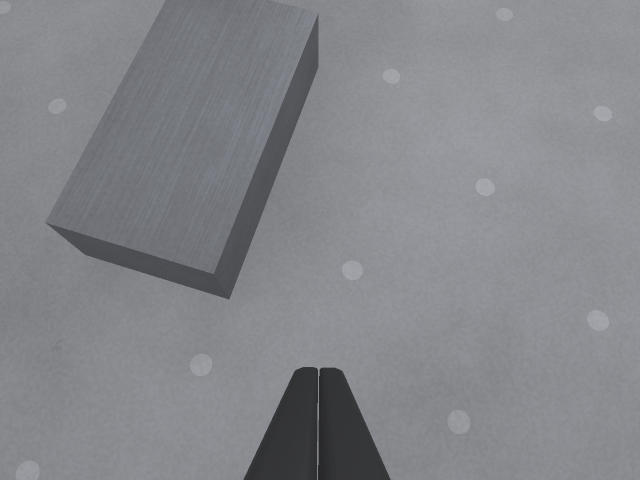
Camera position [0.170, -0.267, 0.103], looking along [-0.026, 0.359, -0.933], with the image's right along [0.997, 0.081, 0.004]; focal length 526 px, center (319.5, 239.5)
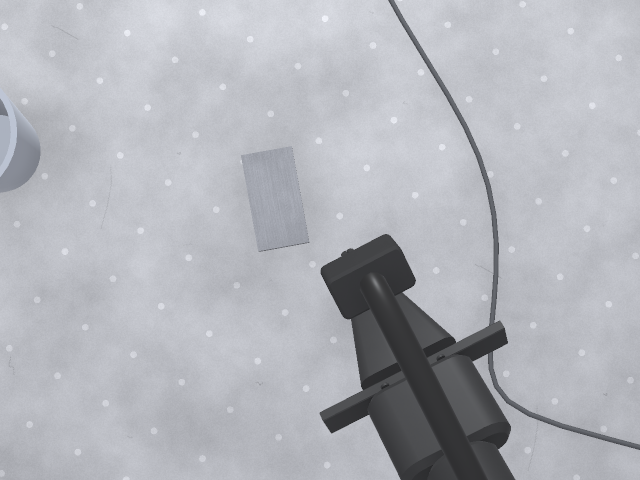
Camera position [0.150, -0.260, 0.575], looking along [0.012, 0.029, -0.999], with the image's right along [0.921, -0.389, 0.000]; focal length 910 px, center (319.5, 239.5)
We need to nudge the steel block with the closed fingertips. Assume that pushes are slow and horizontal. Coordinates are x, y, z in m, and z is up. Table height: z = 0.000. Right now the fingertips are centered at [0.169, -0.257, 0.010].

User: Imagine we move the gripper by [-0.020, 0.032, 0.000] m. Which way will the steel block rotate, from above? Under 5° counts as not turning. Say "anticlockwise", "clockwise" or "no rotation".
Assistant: clockwise
